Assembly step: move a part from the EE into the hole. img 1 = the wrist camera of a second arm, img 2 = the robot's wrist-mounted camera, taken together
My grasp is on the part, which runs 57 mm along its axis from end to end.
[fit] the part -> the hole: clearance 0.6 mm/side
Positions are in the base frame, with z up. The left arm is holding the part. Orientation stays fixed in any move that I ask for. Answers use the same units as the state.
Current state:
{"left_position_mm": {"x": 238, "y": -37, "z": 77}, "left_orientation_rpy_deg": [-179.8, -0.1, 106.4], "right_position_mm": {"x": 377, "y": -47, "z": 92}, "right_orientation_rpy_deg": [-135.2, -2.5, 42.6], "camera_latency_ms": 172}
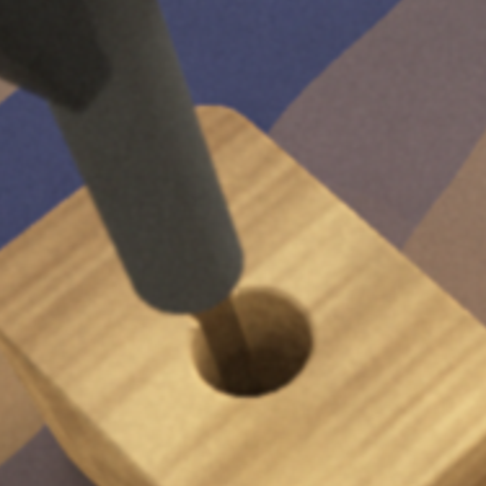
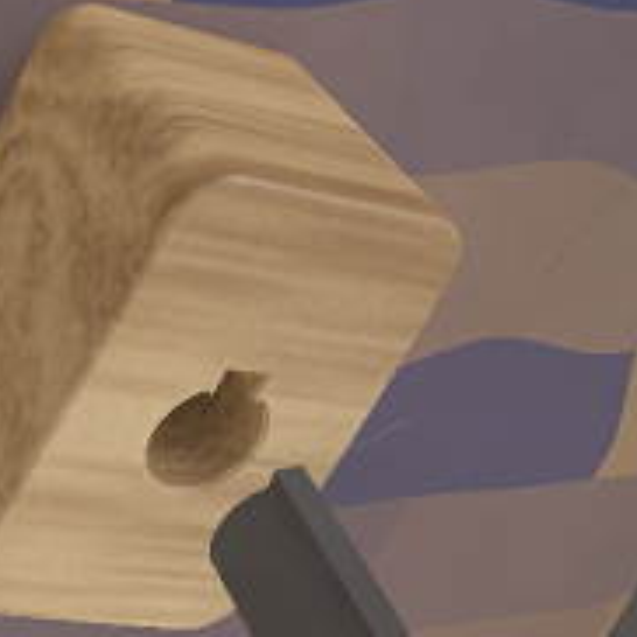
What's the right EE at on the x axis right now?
377
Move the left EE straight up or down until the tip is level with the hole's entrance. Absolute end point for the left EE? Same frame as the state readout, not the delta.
{"x": 238, "y": -37, "z": 64}
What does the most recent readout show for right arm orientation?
[-135.2, -2.5, 42.6]
